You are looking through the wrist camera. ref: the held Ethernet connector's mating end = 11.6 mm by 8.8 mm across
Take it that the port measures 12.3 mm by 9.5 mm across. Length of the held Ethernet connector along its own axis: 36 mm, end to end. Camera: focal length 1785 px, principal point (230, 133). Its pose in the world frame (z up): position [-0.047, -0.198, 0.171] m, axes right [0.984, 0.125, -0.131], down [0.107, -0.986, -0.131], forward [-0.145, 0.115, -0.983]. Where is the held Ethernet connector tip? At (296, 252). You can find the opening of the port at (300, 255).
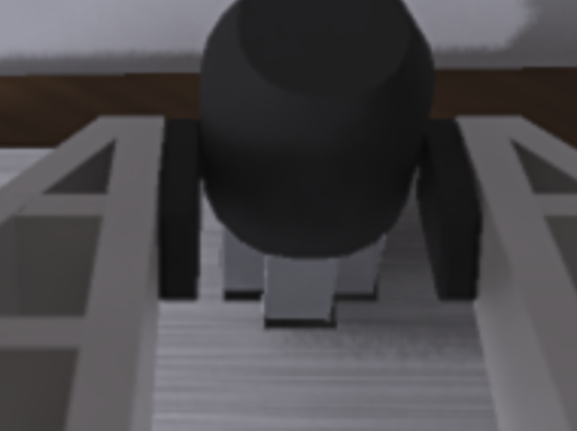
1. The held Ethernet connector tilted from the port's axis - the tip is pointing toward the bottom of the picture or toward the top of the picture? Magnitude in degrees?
Down, 18°
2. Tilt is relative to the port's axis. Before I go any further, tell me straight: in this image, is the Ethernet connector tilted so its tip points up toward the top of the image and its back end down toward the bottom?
No
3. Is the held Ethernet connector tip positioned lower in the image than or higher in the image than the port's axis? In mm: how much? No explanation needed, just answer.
0.0 mm
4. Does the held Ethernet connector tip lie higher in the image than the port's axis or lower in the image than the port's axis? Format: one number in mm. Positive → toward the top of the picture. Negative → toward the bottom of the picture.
0.0
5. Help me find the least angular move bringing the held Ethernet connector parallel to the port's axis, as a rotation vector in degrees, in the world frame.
[19, -6, 0]
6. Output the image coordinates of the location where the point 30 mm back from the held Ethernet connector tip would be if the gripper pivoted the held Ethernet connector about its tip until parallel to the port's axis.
(249, 219)
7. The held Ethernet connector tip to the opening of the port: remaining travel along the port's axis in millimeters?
Unclear from nearly end-on: probably 0 to 9 mm. A look from the side would settle it.
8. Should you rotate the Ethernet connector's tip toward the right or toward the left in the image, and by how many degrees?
Toward the right, 8°
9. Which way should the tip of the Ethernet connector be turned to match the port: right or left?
Right
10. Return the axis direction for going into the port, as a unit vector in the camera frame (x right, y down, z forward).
[0.13, 0.13, 0.98]
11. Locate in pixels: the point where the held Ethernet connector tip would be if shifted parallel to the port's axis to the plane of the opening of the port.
(301, 255)
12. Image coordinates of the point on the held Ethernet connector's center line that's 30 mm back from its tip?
(317, 74)
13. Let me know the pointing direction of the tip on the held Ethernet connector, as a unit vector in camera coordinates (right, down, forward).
[-0.01, 0.43, 0.90]
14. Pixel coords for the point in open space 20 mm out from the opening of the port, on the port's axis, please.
(273, 236)
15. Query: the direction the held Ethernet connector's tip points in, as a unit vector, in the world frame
[-0.10, -0.32, -0.94]
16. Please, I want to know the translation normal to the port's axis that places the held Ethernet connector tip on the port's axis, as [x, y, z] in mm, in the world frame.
[-0.1, 0.0, 0.0]
